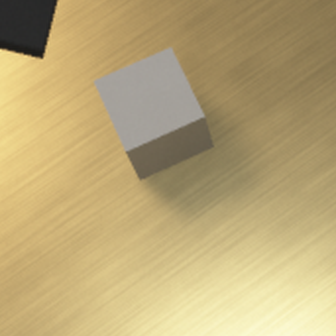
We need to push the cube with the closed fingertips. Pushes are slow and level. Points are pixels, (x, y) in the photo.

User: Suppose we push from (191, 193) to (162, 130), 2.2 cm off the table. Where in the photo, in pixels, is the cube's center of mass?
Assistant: (155, 114)

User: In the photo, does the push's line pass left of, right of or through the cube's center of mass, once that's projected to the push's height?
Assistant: Through it

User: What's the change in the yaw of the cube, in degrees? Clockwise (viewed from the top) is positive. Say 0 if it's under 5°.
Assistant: 0
